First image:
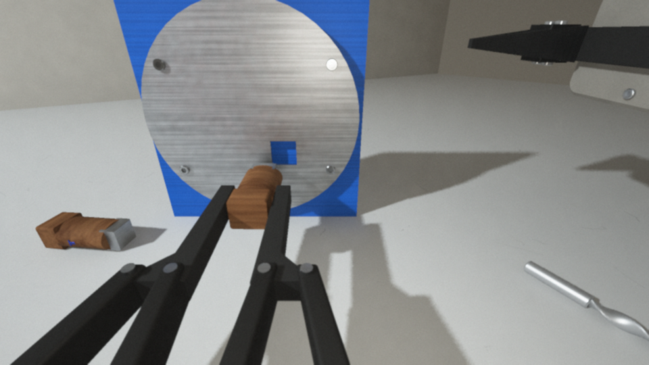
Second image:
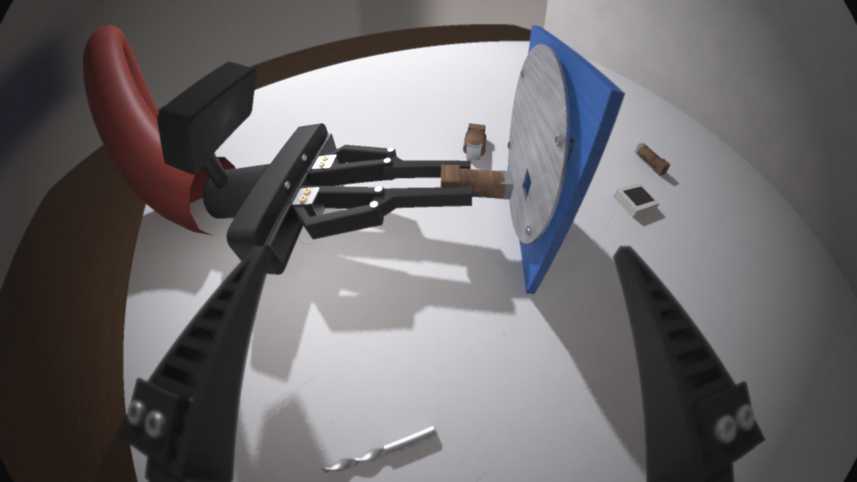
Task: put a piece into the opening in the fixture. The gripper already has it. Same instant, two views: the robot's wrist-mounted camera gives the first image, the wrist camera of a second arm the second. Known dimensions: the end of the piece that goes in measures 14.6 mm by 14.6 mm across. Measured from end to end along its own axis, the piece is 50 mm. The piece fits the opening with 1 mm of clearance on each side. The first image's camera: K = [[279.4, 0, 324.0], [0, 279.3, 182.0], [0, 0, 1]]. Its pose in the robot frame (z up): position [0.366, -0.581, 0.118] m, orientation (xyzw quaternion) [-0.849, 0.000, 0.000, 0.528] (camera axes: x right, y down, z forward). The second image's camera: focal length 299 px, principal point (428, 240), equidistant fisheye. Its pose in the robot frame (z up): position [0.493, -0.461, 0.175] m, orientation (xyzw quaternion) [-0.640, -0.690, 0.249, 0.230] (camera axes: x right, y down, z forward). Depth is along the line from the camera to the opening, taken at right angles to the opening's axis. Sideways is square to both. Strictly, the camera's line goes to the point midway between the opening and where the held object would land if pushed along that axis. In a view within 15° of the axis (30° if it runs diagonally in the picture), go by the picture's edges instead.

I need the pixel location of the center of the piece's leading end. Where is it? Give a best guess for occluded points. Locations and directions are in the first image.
(265, 173)

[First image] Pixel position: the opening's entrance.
(283, 153)

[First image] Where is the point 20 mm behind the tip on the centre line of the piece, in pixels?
(259, 187)

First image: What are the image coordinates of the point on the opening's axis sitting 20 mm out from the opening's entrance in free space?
(279, 164)

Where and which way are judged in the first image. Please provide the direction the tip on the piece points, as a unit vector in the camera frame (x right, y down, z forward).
[-0.01, -0.45, 0.89]

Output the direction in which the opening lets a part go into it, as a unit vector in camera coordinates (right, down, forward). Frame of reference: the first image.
[0.00, -0.44, 0.90]

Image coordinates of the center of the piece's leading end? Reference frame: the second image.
(511, 185)

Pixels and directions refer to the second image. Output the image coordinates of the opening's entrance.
(526, 184)

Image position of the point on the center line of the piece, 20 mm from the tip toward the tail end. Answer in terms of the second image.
(483, 183)

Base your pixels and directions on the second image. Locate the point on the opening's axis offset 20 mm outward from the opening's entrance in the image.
(497, 182)

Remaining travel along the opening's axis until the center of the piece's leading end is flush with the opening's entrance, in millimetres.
7 mm

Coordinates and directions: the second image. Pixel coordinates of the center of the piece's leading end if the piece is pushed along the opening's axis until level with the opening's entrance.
(520, 186)

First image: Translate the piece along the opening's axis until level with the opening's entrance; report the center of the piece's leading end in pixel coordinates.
(267, 168)

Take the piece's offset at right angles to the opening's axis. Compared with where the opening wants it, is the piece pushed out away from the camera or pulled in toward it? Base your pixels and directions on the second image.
Pushed out

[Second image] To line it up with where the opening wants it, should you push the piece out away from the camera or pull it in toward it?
Pull in

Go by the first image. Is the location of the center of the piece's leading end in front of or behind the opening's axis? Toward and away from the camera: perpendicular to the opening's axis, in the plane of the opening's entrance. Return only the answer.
behind

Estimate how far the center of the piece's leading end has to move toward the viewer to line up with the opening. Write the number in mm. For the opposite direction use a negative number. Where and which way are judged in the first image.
15
